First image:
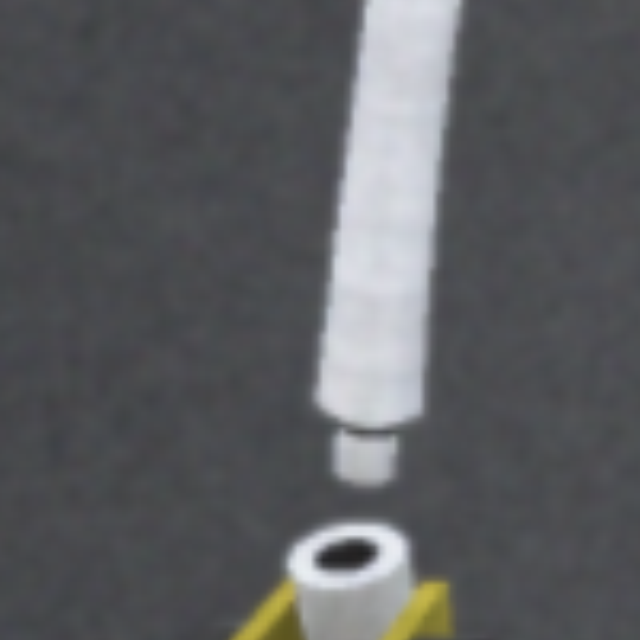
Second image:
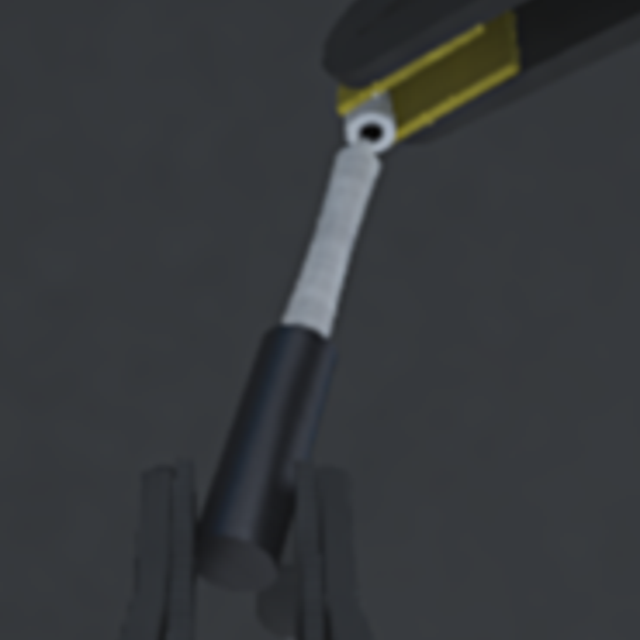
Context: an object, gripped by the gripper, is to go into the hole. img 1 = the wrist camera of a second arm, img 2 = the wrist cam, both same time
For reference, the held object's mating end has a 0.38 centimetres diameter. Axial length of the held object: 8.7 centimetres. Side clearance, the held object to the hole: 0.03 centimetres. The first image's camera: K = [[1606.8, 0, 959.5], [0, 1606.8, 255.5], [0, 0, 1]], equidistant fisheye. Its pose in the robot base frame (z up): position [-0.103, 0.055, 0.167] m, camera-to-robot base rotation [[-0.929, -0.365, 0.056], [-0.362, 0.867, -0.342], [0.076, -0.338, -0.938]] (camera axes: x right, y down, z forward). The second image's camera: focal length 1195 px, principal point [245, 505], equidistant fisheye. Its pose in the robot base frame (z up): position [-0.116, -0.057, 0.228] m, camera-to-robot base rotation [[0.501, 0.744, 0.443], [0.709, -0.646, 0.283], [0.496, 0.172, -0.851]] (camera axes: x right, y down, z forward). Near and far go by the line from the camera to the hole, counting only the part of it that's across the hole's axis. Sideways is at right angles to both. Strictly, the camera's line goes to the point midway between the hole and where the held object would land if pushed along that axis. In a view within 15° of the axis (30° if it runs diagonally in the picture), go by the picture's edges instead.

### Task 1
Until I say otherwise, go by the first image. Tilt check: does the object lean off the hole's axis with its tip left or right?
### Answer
left

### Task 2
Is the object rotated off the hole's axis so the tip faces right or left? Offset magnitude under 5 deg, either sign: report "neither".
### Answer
left

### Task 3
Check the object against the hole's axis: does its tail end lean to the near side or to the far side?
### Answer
far side

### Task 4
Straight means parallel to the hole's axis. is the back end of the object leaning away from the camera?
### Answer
yes
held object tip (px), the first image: [364, 472]
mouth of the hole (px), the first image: [347, 555]
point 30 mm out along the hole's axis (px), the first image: [273, 112]
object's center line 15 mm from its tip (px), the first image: [383, 247]
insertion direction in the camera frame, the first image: [0.00, 0.93, 0.36]
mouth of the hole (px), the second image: [371, 133]
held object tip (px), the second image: [362, 148]
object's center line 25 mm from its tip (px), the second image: [334, 237]
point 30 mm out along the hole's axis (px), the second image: [386, 246]
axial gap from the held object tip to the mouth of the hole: 6 mm
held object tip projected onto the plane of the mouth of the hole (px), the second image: [359, 128]
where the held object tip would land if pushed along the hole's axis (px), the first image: [379, 550]

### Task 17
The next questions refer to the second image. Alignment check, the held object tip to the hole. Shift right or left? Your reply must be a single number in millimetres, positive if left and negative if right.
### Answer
-2

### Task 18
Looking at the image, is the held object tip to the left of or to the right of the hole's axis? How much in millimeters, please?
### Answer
left, 2 mm

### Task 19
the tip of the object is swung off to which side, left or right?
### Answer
right

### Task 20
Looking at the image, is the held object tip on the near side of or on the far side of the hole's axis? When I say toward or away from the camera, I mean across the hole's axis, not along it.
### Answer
near side
